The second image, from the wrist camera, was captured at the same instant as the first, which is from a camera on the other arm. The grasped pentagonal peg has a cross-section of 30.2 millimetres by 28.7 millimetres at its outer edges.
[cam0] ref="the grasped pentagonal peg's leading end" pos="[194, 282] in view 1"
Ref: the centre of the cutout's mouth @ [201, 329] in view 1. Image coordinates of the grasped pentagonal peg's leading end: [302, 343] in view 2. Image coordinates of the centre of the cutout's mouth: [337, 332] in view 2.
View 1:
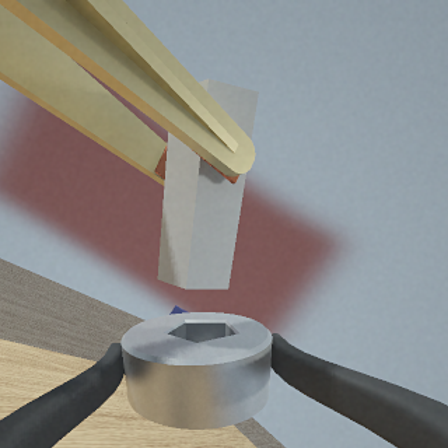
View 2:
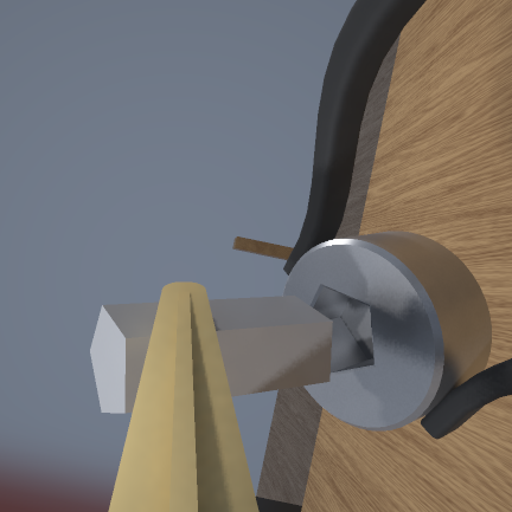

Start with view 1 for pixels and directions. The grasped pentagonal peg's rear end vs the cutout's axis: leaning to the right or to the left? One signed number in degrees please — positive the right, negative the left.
8.5
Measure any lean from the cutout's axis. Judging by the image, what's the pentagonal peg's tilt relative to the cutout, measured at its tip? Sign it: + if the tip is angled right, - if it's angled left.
-8.5°
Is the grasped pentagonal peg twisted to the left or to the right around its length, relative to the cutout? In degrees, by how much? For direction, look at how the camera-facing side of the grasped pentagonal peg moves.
3.6° left
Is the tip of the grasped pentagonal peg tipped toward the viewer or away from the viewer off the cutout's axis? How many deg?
0.9° away
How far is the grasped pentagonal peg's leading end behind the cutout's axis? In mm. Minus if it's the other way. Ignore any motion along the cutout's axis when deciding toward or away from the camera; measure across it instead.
-5
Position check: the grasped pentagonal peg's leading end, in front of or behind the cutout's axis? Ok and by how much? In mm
5 mm in front
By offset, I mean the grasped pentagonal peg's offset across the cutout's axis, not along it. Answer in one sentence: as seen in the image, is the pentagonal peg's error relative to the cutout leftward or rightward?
Its error is leftward.
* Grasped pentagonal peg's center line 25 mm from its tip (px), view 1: [201, 220]
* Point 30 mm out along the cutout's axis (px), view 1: [200, 264]
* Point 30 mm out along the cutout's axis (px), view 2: [275, 350]
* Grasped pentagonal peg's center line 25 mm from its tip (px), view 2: [238, 349]
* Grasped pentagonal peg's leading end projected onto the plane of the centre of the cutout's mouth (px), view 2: [349, 329]
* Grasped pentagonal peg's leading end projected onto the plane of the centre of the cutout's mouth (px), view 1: [196, 332]
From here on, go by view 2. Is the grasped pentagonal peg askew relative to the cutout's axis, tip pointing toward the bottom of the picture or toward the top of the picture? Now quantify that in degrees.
8.1° down
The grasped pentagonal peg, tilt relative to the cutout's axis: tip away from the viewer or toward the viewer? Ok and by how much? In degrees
2.7° toward
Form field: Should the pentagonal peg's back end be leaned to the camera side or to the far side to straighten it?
The back end should be leaned 2.7° to the camera side.
